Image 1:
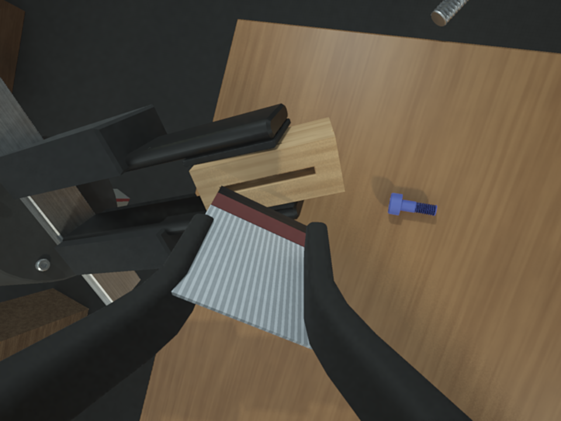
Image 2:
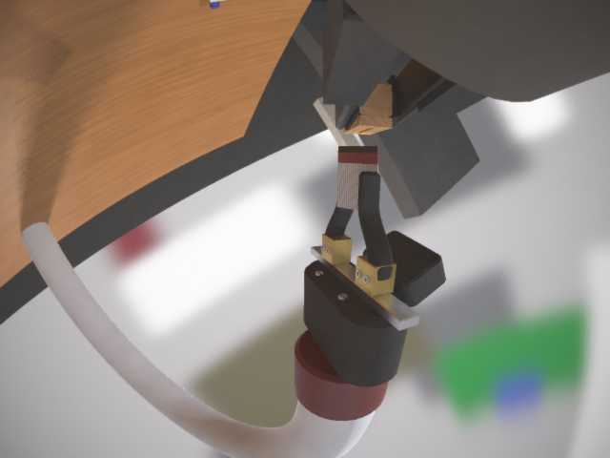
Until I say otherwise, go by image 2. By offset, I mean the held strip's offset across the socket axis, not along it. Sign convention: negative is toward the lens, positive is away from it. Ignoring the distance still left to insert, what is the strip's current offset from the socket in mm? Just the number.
-1.2
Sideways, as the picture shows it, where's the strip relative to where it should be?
Too far left
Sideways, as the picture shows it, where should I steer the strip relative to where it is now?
Further right
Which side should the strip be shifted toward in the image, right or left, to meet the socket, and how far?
Right, 3.9 mm
